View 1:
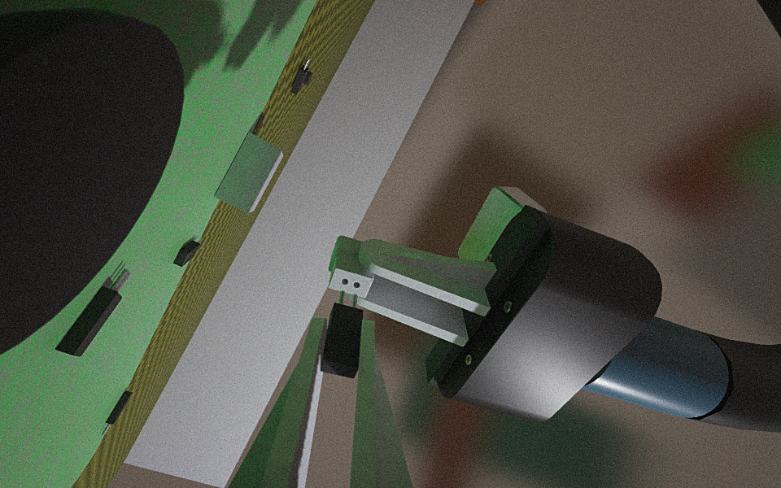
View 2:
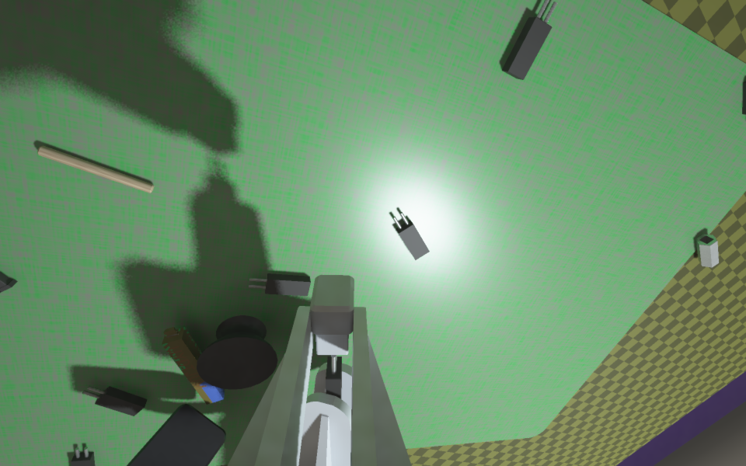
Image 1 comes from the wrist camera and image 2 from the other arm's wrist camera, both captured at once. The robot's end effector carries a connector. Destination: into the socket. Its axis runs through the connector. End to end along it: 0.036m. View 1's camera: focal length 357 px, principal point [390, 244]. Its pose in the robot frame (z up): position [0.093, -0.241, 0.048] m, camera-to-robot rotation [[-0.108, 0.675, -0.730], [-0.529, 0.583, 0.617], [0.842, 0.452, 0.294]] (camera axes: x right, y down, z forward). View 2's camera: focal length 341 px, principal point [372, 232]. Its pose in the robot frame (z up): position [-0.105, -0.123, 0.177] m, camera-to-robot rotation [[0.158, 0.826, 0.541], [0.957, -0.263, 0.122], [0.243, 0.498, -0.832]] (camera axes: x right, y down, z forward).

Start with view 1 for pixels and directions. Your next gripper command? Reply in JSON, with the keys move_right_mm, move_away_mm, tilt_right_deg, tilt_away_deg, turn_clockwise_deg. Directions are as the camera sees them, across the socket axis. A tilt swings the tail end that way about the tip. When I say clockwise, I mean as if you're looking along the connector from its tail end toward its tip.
{"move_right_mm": 0.1, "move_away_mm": 0.0, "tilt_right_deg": 0, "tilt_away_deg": 0, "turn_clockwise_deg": 0}
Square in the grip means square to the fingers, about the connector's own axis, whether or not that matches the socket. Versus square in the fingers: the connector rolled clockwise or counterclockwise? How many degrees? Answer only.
15° clockwise
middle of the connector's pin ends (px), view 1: [348, 294]
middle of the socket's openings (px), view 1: [350, 283]
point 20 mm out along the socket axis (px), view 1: [346, 317]
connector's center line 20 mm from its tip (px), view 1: [344, 331]
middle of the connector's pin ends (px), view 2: [334, 350]
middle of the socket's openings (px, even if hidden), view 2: [333, 338]
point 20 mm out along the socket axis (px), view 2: [333, 372]
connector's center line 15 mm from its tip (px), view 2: [334, 375]
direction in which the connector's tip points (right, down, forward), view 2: [0.05, -0.87, -0.49]
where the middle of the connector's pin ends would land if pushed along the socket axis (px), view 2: [333, 338]
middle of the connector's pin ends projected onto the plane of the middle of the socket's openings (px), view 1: [350, 283]
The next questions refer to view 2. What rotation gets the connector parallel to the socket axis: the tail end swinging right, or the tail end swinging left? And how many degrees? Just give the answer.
0°
